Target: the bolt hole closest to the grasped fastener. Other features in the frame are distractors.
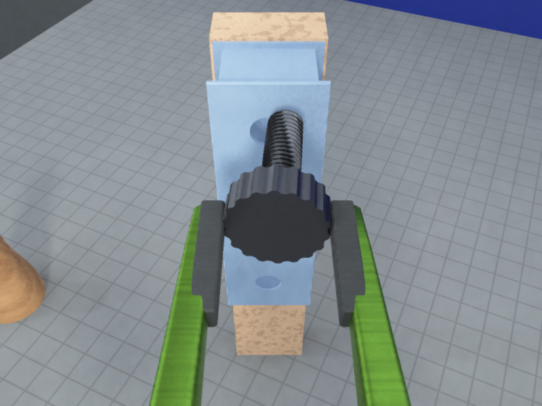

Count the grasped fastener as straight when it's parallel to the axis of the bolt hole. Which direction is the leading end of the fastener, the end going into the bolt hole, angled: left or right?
right
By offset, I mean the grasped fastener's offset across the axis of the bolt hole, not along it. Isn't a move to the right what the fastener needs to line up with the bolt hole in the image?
No
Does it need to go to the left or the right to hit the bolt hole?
left
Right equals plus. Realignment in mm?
-6 mm
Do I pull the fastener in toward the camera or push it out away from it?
Push it out away from the camera, 9 mm.
